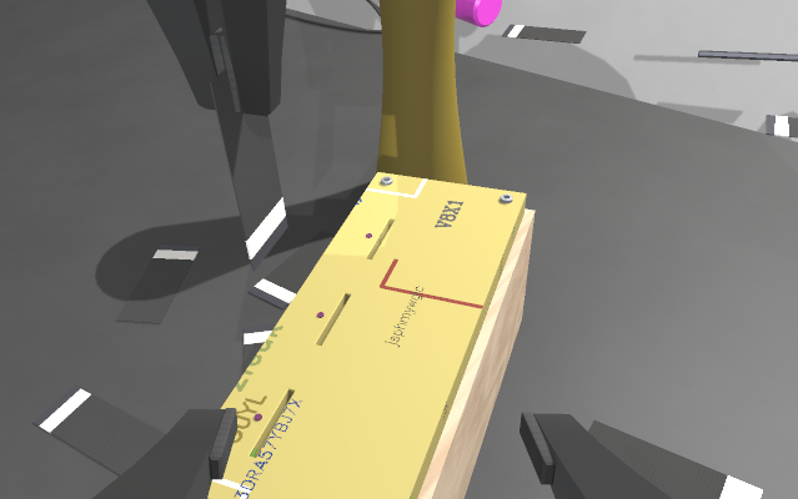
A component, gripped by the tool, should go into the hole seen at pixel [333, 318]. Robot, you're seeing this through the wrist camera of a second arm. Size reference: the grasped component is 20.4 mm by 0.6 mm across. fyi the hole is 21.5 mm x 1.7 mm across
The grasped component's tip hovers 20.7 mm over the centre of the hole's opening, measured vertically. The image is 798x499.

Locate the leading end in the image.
(270, 248)
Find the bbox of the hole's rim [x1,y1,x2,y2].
[315, 293, 350, 345]
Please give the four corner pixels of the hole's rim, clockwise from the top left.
(344, 293), (350, 294), (320, 345), (315, 343)
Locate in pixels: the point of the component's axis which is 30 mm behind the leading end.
(251, 150)
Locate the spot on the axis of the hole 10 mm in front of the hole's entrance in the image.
(329, 292)
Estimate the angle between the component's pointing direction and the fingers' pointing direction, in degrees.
1 degree
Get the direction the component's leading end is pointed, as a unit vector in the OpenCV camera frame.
[0.09, 0.73, 0.68]
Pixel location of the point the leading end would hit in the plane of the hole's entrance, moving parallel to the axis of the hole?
(282, 303)
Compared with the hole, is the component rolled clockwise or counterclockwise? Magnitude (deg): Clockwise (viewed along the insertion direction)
0 degrees
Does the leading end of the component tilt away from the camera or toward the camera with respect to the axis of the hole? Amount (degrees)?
0 degrees
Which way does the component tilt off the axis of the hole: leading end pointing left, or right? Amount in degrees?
0 degrees
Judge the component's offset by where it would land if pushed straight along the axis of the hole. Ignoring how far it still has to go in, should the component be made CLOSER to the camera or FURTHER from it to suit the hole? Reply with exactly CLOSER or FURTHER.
CLOSER
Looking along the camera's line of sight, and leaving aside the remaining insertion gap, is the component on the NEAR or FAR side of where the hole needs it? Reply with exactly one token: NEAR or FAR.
FAR
